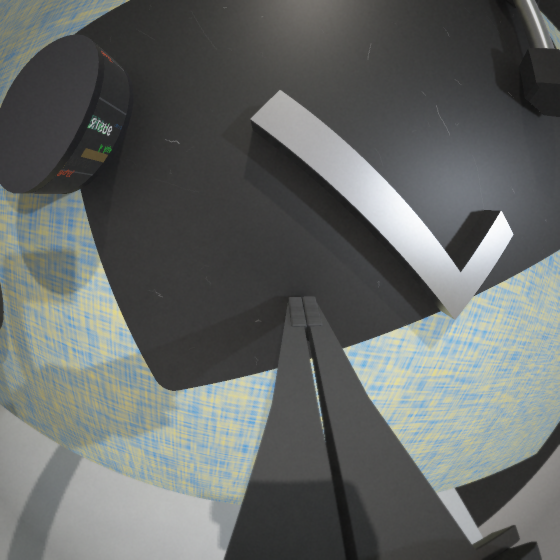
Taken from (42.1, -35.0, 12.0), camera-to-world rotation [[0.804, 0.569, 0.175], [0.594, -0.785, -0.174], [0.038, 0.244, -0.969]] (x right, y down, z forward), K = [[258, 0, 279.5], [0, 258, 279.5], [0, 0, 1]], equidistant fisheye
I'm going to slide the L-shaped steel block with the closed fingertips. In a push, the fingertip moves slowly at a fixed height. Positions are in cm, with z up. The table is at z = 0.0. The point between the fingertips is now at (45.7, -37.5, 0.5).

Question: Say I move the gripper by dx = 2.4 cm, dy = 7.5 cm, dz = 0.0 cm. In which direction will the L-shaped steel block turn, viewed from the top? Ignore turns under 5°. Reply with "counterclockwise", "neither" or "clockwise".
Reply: neither

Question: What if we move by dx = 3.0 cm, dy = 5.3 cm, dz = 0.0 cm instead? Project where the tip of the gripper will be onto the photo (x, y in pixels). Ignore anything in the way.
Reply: (411, 253)
